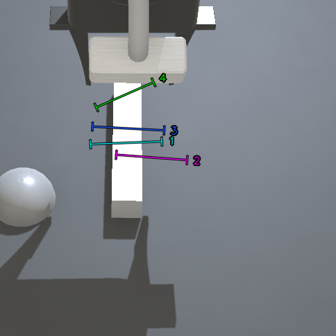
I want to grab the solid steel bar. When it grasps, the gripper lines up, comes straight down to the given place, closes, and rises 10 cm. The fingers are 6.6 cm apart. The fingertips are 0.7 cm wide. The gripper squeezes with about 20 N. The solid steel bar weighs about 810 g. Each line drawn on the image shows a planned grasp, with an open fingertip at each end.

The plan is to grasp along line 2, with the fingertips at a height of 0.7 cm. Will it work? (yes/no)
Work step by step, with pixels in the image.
Open fingertips: (116, 154) and (187, 160)
Way in: a finger hits the solid steel bar at (114, 144).
Answer: no
